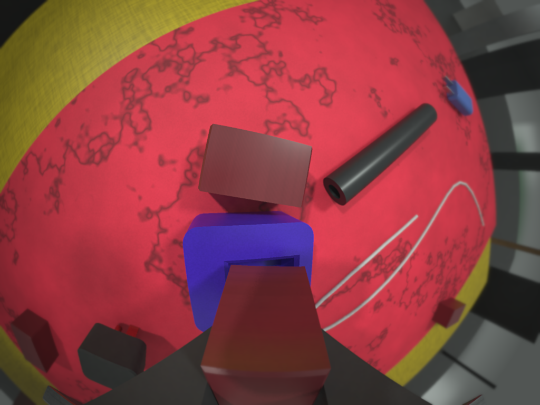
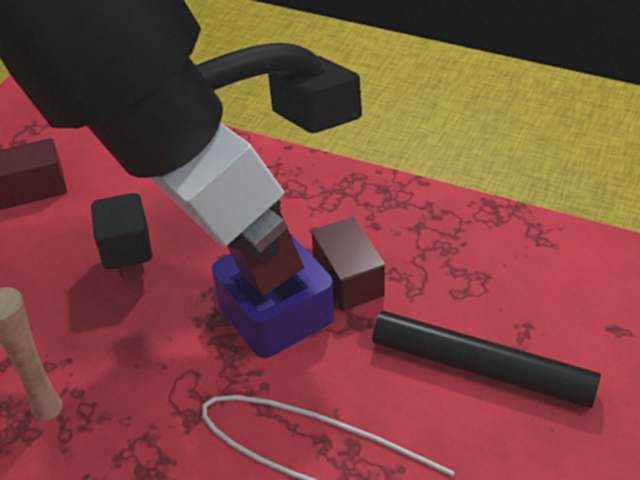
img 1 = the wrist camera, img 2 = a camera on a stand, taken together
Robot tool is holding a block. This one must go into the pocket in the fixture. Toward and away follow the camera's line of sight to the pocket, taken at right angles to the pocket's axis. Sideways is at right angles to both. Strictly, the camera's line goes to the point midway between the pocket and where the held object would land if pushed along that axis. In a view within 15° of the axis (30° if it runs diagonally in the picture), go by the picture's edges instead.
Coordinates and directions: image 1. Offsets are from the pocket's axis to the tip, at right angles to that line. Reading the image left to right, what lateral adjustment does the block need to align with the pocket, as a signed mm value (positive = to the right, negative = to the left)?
-1 mm

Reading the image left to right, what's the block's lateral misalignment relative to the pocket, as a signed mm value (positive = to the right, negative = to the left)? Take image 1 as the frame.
+1 mm

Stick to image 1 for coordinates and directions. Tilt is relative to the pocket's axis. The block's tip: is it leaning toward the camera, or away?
toward

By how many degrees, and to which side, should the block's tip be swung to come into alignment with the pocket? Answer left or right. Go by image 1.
16.5 degrees, left

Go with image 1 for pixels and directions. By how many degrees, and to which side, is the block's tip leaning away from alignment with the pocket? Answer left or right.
16.5 degrees, right

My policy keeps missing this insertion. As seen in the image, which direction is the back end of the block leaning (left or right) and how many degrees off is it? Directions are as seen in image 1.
Left, 16.5 degrees

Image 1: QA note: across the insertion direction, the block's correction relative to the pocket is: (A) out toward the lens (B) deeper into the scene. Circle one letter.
B

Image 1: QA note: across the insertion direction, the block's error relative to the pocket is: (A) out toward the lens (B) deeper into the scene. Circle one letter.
A
